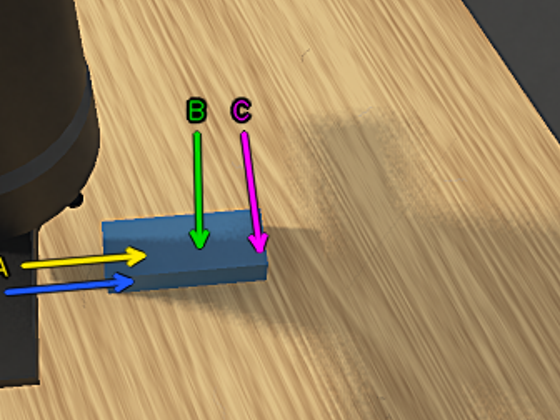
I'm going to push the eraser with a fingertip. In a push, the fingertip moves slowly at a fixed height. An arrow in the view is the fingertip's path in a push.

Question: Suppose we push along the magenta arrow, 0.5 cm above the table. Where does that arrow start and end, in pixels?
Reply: From (244, 134) to (259, 249)

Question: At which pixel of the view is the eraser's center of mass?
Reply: (184, 251)

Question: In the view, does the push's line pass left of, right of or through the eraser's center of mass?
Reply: Right of it

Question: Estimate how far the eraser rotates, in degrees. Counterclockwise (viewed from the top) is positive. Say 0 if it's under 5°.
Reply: -25
